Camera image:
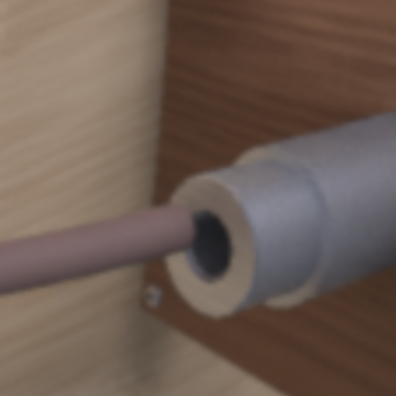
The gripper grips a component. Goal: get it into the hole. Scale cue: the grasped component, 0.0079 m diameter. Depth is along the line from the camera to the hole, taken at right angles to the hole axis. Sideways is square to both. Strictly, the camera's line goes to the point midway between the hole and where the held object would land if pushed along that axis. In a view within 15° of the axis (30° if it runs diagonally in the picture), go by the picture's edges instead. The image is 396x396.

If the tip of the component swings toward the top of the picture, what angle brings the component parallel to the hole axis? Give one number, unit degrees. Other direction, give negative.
0
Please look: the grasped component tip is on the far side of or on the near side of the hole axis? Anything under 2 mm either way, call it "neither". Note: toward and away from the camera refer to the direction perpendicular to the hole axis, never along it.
far side
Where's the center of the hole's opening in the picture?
(207, 246)
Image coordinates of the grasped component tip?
(177, 227)
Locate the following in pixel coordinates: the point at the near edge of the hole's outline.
(227, 241)
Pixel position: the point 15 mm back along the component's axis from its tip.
(100, 246)
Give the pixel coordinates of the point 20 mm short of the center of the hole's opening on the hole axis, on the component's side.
(101, 275)
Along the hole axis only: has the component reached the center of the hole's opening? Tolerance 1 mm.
yes
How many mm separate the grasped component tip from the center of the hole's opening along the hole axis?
0 mm
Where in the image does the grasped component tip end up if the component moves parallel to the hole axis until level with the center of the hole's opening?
(178, 227)
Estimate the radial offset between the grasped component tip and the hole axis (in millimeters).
7
